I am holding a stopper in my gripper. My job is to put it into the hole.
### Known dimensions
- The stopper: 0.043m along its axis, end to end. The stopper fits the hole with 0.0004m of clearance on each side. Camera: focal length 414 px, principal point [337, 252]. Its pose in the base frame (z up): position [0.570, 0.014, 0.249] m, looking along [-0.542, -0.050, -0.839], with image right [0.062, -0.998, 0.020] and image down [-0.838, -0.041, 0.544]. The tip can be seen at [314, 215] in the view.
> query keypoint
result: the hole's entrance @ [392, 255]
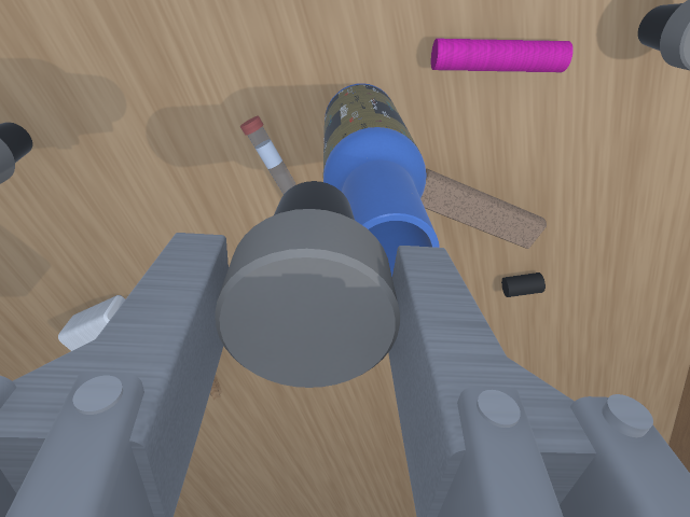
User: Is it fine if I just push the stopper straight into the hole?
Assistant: No. Move the stopper 20 mm right and 20 mm away from the camera. Then slide it straight in.

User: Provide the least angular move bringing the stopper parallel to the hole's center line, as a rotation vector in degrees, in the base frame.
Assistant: [0, 0, 0]

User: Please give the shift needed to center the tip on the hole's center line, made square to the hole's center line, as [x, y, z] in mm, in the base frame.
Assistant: [-16.1, -23.8, 0.0]

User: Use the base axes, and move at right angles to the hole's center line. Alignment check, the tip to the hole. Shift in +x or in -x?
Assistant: -x

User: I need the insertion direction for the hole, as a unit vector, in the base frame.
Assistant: [0.00, 0.00, -1.00]
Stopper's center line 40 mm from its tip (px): [308, 319]
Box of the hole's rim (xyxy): [352, 220, 432, 287]
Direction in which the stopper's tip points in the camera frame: [-0.02, -0.54, 0.84]
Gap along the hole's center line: 7 mm
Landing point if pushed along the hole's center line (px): [315, 203]
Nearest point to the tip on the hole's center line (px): [395, 269]
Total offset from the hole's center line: 29 mm
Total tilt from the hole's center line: 0.0°
